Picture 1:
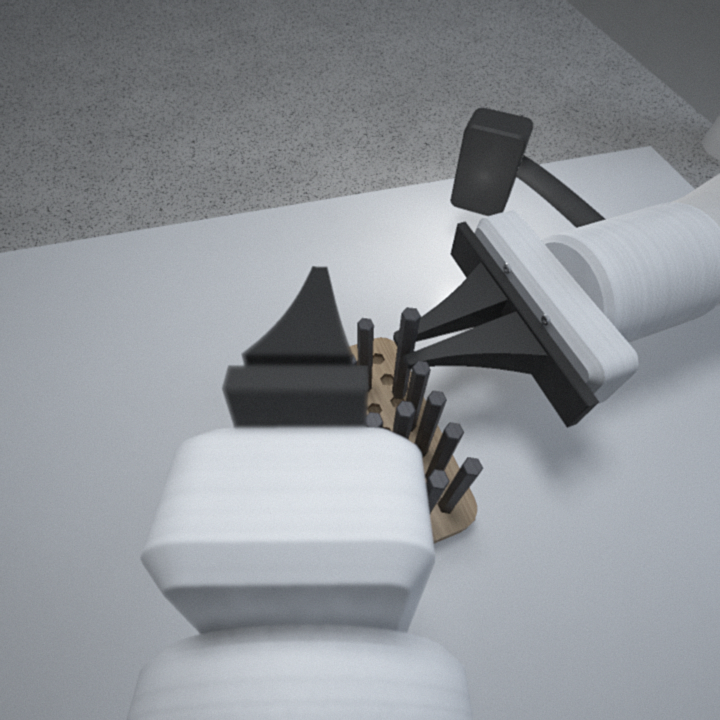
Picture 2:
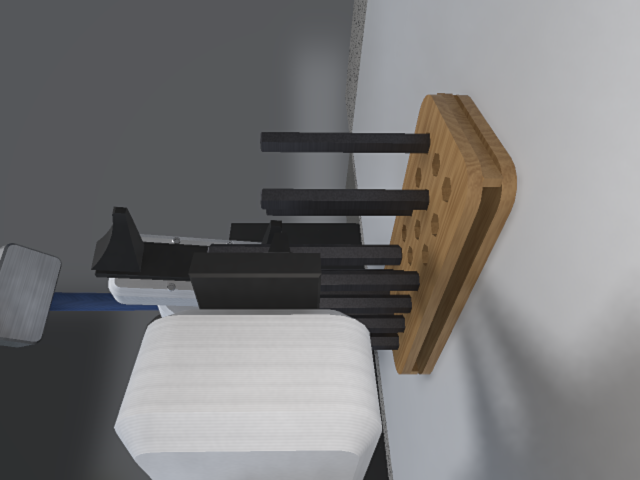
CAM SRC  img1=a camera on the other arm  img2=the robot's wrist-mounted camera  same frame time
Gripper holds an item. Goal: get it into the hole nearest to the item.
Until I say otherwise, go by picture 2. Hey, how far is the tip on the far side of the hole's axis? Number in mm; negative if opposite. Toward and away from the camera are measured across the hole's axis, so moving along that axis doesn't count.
-0.1
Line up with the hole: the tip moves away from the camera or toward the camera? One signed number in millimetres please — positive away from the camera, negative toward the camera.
+0.1
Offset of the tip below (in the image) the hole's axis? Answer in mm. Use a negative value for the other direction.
0.0
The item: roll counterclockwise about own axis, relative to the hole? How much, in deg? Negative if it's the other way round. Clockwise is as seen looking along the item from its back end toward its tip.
0
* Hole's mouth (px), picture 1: [397, 401]
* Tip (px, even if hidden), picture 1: [398, 393]
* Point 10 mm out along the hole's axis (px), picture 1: [398, 393]
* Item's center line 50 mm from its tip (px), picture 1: [406, 345]
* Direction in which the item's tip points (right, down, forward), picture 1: [0.01, 0.53, 0.85]
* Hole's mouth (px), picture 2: [425, 255]
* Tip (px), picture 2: [400, 254]
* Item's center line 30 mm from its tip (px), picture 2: [324, 254]
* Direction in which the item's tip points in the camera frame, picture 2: [1.00, 0.00, 0.03]
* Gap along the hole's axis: 9.9 mm
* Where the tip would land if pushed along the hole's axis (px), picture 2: [425, 254]
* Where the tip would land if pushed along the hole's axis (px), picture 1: [397, 401]
